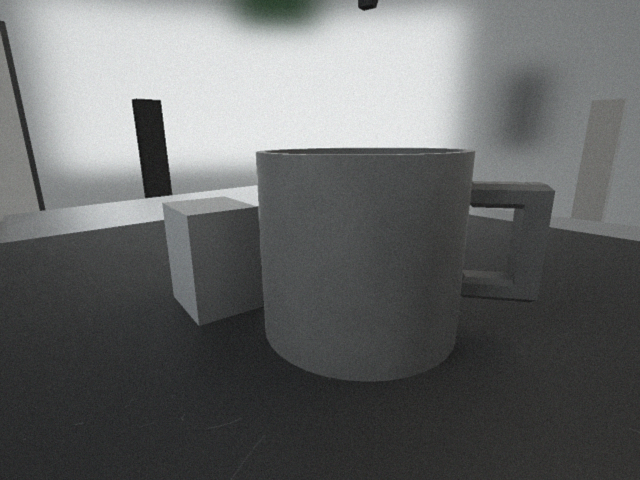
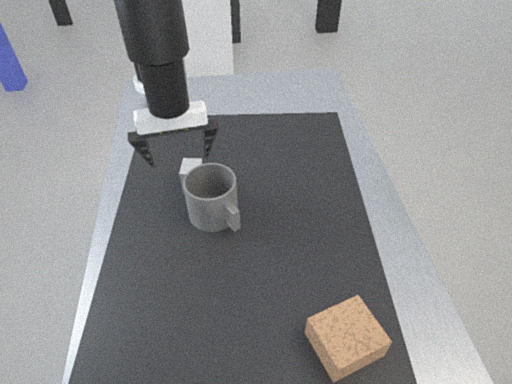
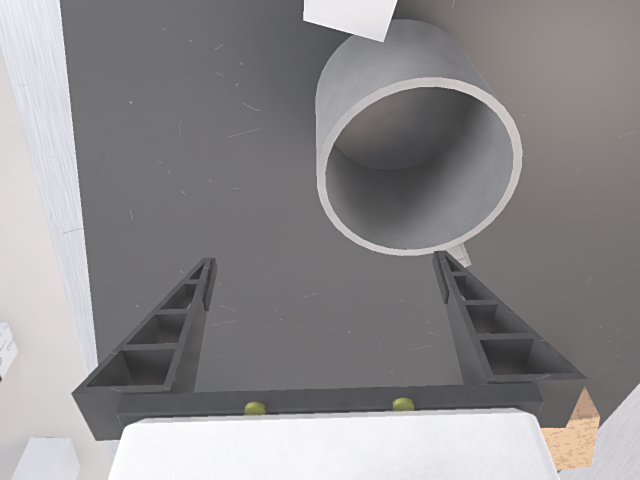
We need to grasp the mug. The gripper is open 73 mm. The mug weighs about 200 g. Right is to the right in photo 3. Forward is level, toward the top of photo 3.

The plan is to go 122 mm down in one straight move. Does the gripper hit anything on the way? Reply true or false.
true
